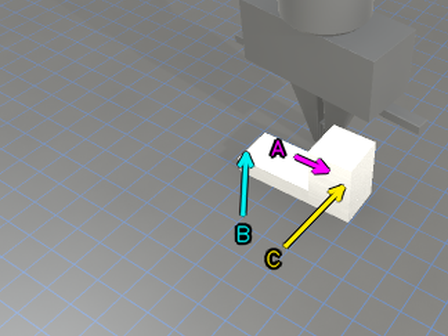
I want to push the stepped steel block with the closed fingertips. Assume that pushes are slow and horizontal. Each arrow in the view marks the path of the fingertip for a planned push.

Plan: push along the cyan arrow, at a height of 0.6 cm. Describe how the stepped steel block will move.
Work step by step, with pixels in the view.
The push goes from (243, 214) to (246, 154).
In the view, it goes mostly up.
The center of mass is at (321, 171). Projected to the push's height, it's at (321, 182).
The push's line passes left of the center of mass.
Pushing up, left of the center of mass, turns it clockwise.
Answer: It slides, and turns clockwise by about 10° (seen from above).
